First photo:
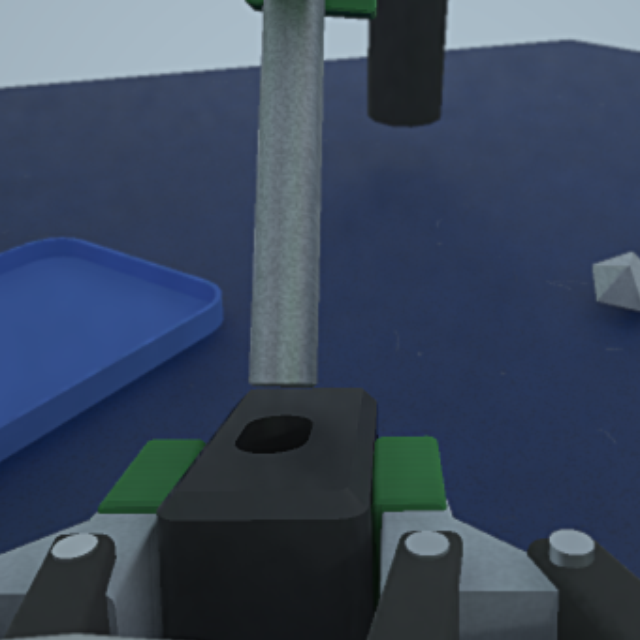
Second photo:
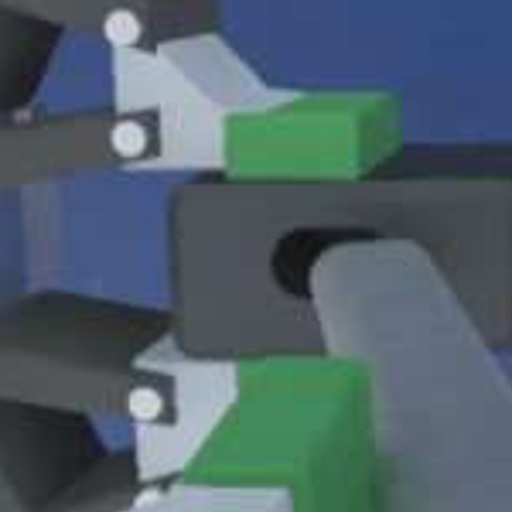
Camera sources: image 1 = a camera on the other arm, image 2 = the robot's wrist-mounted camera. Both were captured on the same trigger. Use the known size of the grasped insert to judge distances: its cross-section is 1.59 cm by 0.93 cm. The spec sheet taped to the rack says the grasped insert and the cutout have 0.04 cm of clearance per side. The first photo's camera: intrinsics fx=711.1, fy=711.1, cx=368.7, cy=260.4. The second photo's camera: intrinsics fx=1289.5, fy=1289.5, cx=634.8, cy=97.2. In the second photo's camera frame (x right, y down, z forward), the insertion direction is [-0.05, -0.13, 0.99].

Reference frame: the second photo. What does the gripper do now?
Swing the grasped insert's back end 16 degrees left, pivoting on its leading end. Shift the grasped insert 6.1 mm left. Then guide it straight in.

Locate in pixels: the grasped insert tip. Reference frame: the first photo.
(283, 386)

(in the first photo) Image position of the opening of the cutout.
(275, 432)

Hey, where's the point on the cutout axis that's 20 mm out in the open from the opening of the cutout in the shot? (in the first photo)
(270, 294)

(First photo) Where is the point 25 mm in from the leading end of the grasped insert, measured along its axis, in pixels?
(288, 226)

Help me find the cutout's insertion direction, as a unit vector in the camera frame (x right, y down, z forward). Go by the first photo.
[0.02, 1.00, 0.09]

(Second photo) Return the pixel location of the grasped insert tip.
(371, 275)

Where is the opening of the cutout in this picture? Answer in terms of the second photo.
(332, 263)

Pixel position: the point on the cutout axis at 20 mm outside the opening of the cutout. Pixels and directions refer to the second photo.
(301, 305)

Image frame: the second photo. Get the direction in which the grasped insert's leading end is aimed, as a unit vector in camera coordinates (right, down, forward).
[-0.31, -0.14, 0.94]

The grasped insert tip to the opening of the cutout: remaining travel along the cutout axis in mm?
5.1 mm

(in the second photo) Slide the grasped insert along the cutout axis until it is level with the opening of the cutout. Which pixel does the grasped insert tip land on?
(377, 265)

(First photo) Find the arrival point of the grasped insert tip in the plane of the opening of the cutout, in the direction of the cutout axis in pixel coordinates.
(285, 419)

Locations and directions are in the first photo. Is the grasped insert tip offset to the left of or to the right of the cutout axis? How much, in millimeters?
1.4 mm right

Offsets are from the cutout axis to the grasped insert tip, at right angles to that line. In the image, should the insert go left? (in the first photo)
Yes
